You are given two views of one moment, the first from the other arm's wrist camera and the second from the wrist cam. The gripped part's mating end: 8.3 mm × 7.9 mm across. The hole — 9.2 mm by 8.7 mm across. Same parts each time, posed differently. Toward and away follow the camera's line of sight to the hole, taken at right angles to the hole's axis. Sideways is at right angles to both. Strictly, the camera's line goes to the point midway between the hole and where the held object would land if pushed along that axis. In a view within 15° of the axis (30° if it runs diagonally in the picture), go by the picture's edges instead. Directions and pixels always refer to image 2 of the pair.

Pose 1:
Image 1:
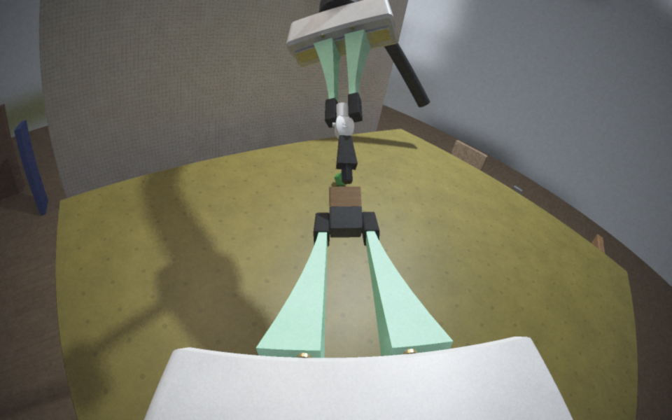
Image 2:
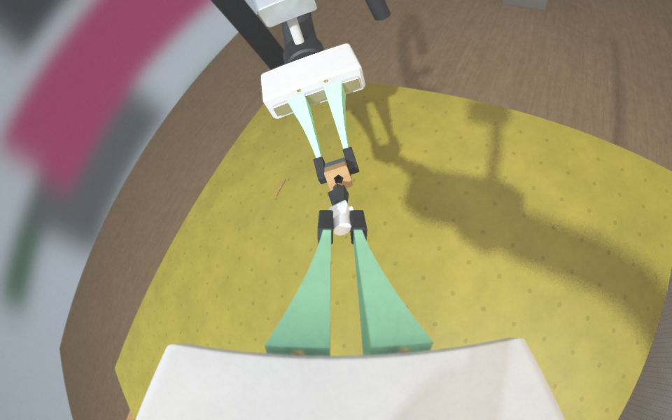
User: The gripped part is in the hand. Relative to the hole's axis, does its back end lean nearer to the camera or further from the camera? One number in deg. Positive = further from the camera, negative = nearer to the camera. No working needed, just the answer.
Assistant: 0
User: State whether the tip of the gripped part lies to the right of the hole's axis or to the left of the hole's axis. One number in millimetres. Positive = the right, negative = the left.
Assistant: -2

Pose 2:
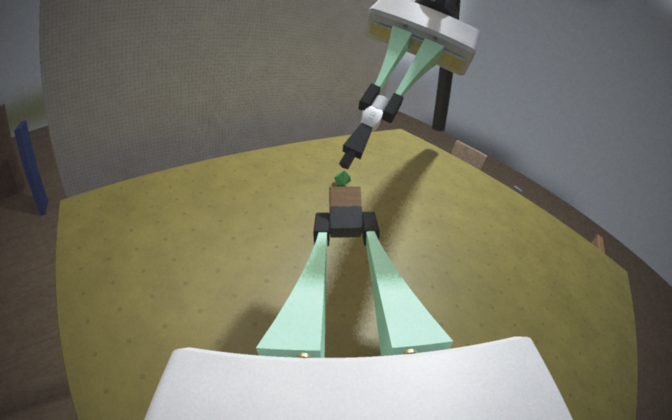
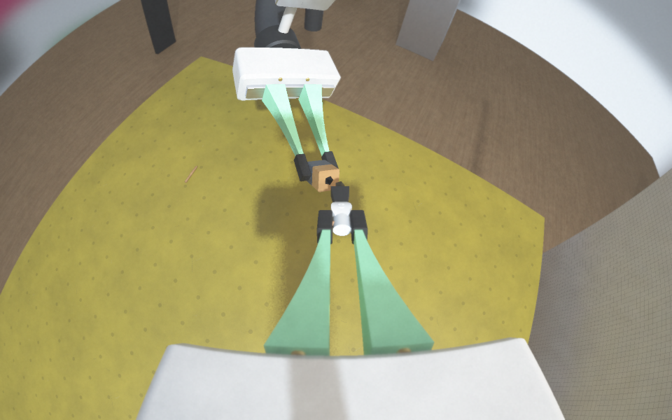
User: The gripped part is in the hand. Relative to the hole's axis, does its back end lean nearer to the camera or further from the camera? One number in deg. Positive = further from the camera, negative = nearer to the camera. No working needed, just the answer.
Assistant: -23
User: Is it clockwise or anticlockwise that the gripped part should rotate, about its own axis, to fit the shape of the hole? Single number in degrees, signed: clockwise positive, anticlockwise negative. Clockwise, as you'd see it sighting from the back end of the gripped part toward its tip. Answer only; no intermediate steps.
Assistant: 3
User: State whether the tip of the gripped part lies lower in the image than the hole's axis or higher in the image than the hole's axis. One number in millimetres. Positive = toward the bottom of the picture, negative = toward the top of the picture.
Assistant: -3
